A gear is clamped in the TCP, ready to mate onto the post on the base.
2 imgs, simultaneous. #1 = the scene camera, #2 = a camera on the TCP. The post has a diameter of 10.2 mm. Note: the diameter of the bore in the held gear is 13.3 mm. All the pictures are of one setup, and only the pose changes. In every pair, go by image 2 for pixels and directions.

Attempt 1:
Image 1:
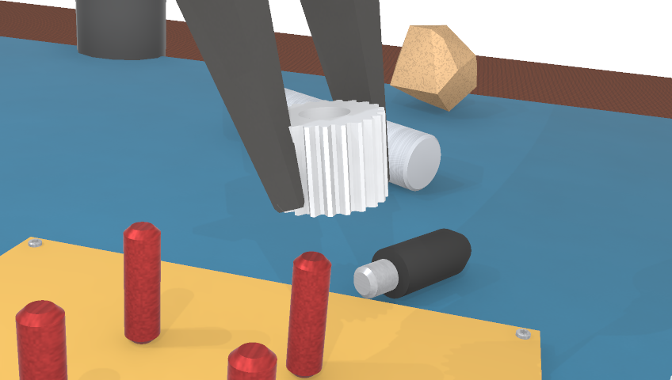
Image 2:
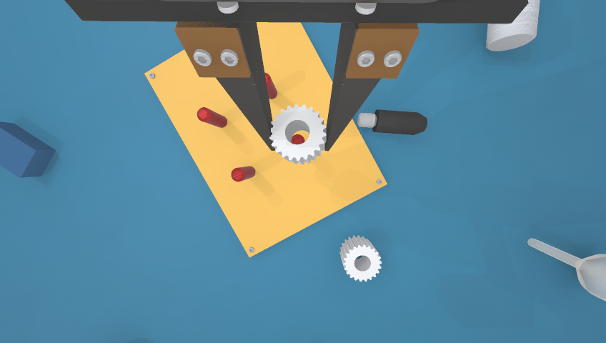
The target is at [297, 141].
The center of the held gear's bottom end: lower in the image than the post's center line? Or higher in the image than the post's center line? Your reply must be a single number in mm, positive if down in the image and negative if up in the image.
0.9
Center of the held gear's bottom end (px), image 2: [301, 140]

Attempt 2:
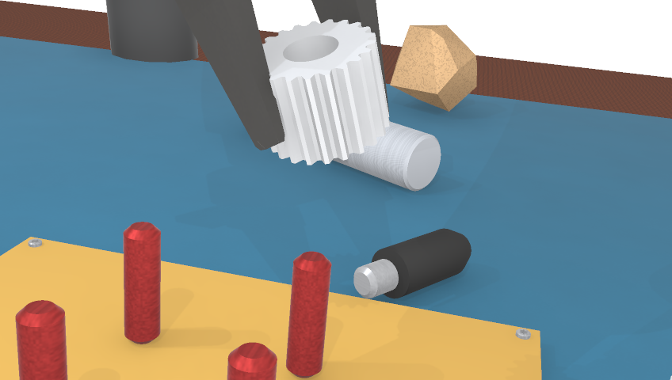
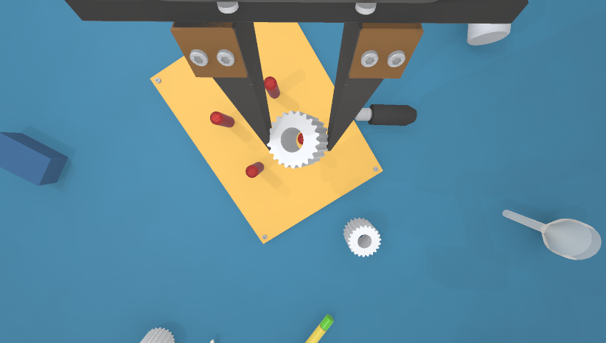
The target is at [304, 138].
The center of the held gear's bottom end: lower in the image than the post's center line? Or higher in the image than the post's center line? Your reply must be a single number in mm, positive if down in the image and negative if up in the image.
1.9
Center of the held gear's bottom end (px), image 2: [306, 140]

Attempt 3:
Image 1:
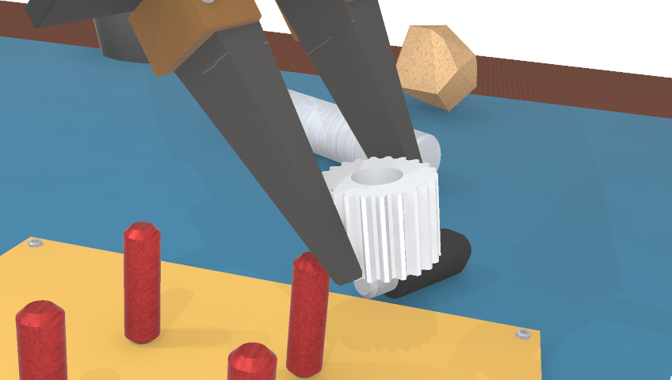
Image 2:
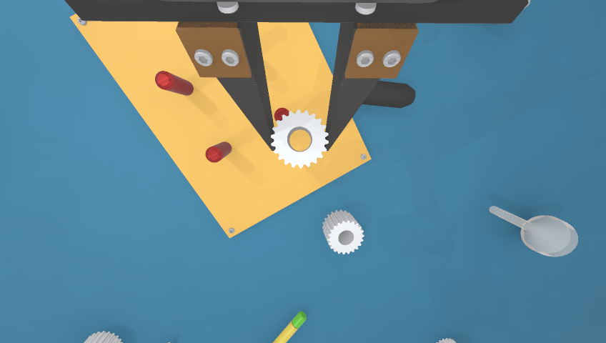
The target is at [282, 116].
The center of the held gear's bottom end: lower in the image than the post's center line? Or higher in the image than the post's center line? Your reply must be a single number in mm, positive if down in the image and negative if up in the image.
14.8
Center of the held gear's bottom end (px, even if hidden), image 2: [300, 140]

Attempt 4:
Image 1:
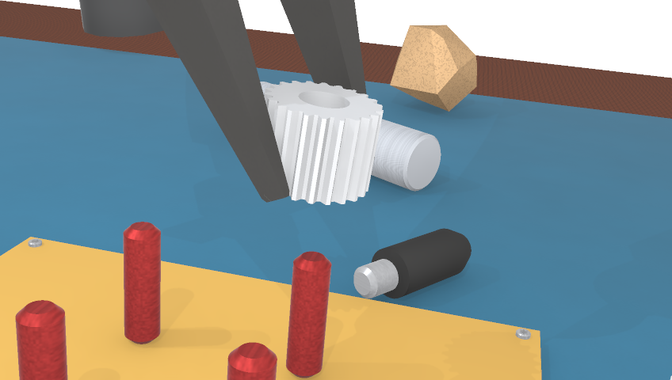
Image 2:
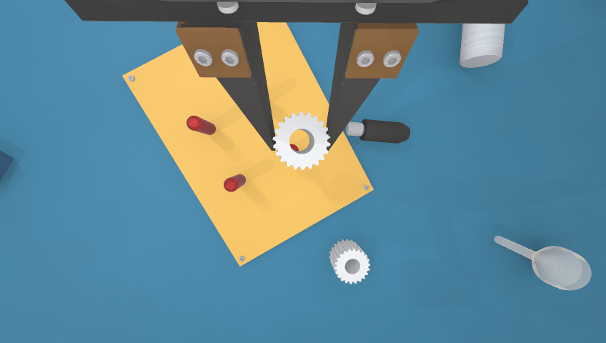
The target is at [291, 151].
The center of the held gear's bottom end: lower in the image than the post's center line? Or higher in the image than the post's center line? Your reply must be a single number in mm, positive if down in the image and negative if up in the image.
-6.2
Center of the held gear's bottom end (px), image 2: [298, 140]
